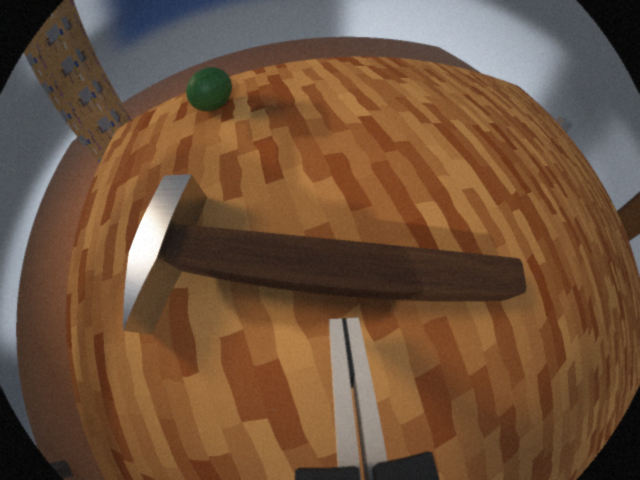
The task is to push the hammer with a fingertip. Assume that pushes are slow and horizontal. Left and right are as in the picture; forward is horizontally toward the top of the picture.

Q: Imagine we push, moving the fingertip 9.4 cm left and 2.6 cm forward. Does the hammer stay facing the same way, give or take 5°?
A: Yes
